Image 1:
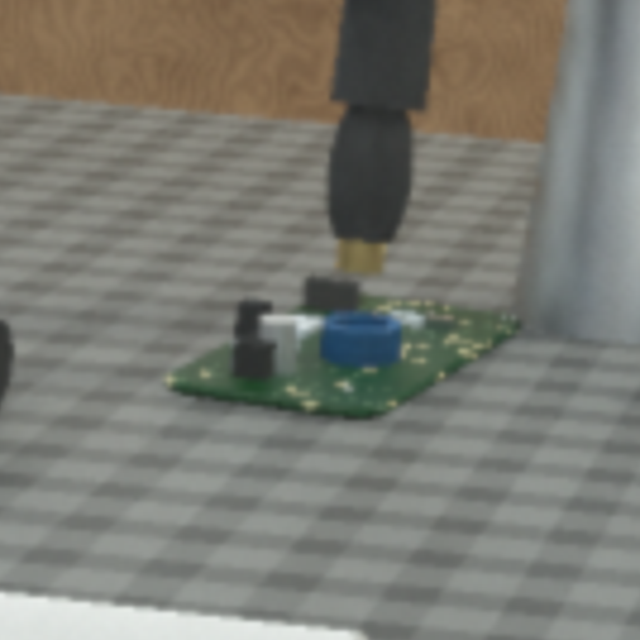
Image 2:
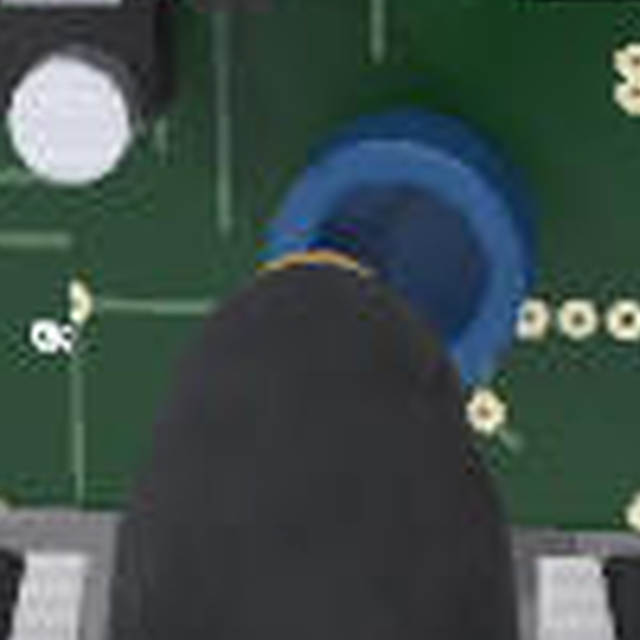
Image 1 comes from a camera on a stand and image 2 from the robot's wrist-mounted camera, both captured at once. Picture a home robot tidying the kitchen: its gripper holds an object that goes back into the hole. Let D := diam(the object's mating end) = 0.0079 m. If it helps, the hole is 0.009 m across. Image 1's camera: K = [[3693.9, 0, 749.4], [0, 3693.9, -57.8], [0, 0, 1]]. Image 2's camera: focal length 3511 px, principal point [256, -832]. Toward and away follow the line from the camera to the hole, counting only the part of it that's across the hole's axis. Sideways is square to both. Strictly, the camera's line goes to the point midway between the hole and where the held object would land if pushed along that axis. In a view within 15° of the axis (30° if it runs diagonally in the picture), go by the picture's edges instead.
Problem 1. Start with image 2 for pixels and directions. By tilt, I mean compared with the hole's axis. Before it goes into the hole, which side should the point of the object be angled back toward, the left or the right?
It should be angled back toward the right.
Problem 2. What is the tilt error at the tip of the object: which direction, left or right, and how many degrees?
Left, 8°
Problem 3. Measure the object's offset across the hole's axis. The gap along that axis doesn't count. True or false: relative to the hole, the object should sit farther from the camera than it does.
False
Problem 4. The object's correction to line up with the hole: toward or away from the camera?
Toward
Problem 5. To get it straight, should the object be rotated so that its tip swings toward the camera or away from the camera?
Toward the camera
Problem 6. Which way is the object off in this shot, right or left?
It's off to the left.
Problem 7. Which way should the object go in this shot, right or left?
It should go right.
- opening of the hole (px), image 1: [362, 320]
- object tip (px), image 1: [359, 271]
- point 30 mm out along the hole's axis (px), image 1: [372, 140]
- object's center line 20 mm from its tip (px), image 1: [373, 149]
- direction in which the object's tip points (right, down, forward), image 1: [-0.11, 0.99, -0.02]
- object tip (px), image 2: [313, 332]
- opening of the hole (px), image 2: [394, 274]
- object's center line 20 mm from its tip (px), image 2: [313, 495]
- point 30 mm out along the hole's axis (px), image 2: [298, 506]
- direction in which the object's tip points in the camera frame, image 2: [0.02, -0.01, 1.00]
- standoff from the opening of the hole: 0.88 cm
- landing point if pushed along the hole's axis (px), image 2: [340, 272]
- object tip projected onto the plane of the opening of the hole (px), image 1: [355, 323]
